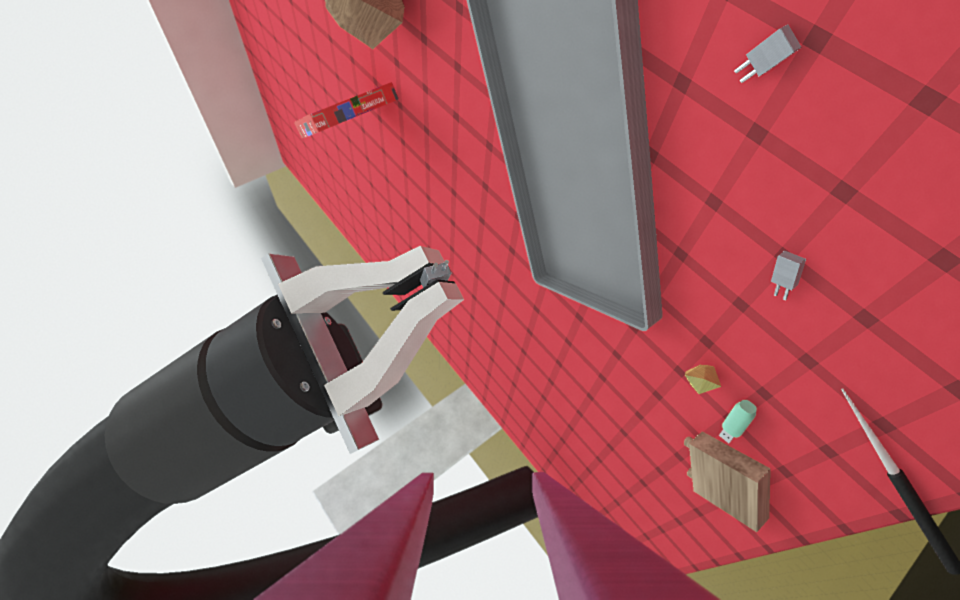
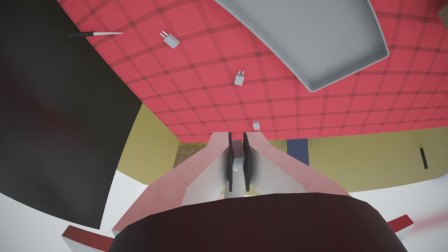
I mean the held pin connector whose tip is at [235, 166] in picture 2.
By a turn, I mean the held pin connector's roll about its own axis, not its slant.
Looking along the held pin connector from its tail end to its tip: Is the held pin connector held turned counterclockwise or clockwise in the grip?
counterclockwise
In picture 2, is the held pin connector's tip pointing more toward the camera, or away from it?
away
